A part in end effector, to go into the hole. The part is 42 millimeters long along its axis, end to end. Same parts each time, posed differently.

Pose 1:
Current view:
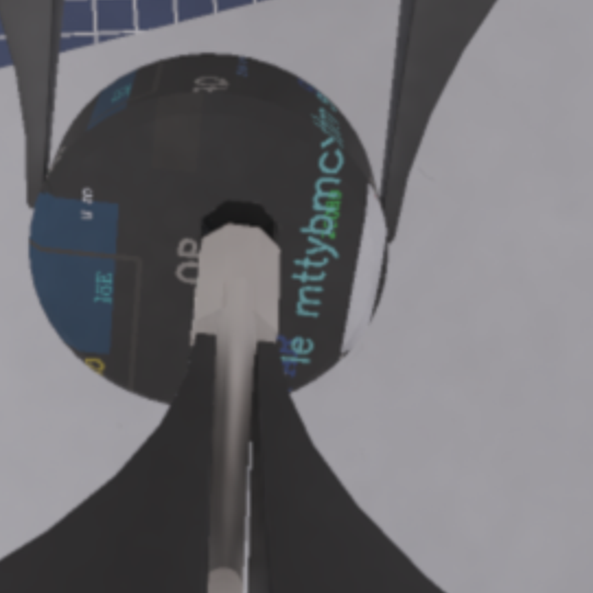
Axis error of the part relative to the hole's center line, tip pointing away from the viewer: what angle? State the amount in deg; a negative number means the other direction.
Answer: -16
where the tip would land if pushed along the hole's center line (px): [240, 213]
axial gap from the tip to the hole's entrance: 9.9 mm

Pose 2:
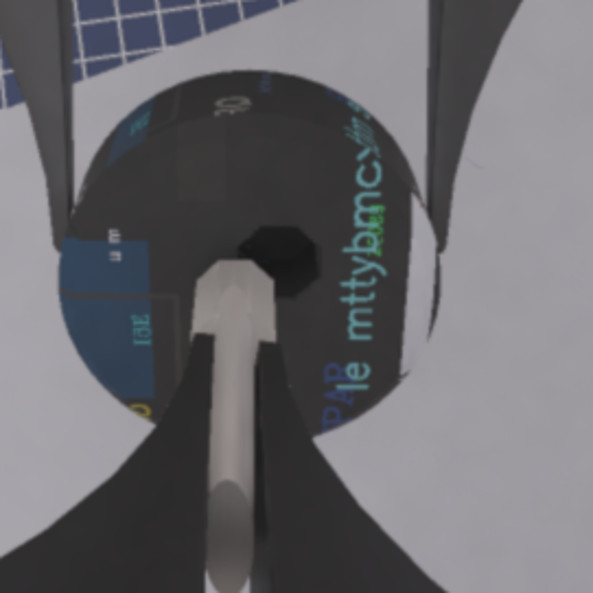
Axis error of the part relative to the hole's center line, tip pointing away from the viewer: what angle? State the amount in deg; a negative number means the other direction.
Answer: 3
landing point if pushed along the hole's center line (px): [235, 287]
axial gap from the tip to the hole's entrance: 1.3 mm

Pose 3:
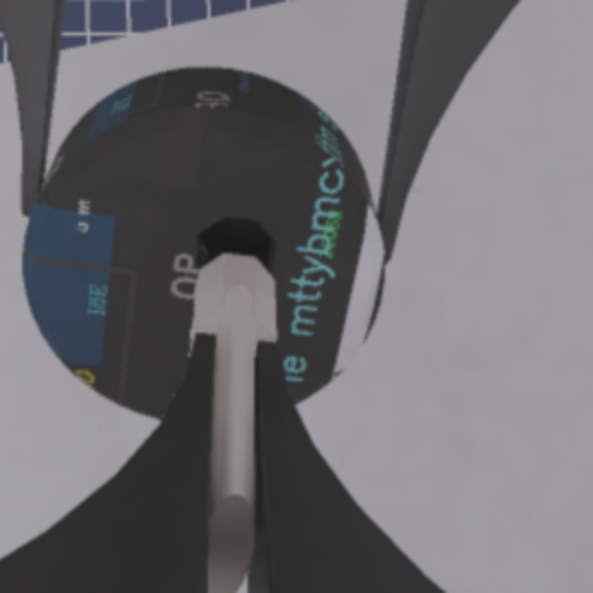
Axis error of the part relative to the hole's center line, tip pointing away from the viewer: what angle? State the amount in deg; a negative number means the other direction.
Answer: 0
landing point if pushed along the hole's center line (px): [235, 253]
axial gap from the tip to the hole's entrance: 7.9 mm
